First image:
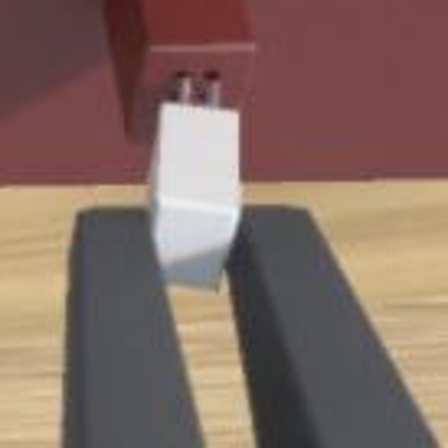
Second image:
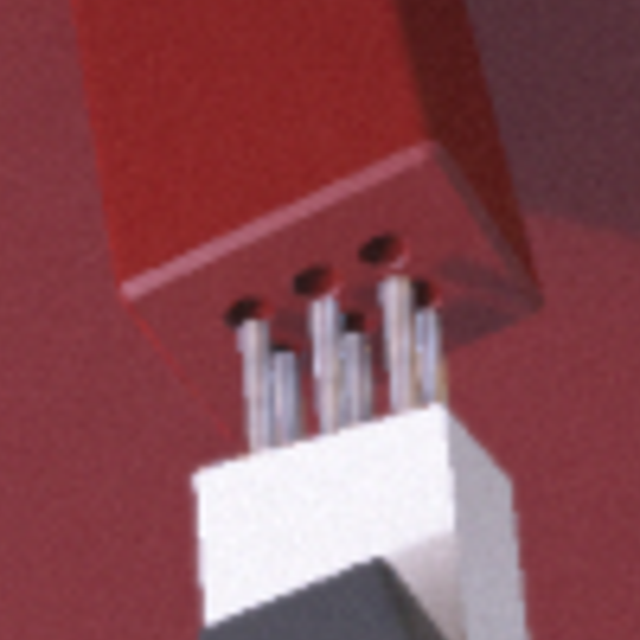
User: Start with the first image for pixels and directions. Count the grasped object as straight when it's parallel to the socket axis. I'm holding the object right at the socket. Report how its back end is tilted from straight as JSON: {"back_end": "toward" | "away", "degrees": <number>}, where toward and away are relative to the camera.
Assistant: {"back_end": "toward", "degrees": 13}
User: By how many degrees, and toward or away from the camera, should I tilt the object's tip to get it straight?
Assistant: 13 degrees, toward the camera.
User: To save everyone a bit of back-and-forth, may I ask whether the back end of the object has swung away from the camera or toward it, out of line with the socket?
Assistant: Toward
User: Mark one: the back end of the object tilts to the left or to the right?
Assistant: left
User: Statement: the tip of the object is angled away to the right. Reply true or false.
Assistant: true
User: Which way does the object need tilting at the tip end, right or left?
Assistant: Left
